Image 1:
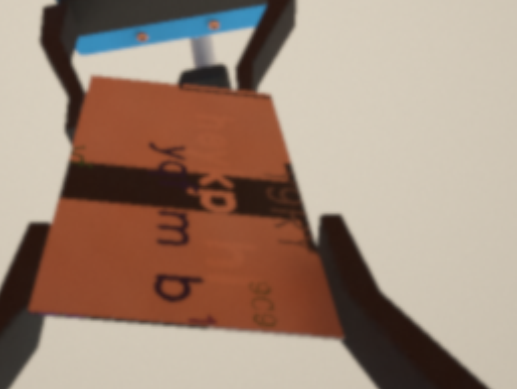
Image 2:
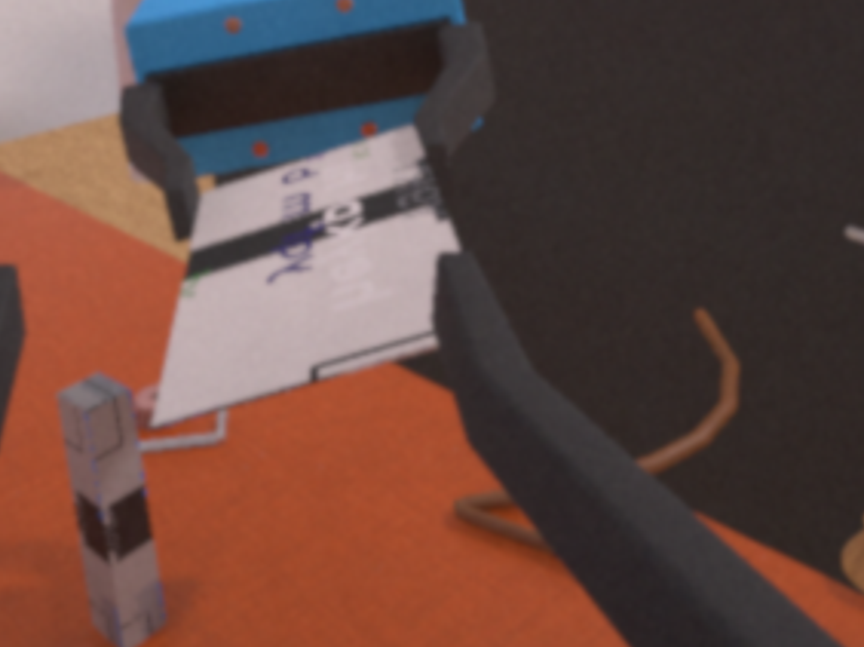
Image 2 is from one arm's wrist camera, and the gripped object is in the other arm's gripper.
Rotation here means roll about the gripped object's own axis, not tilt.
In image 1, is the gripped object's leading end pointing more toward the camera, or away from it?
Away
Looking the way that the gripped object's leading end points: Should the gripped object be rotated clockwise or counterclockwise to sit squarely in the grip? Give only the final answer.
Counterclockwise
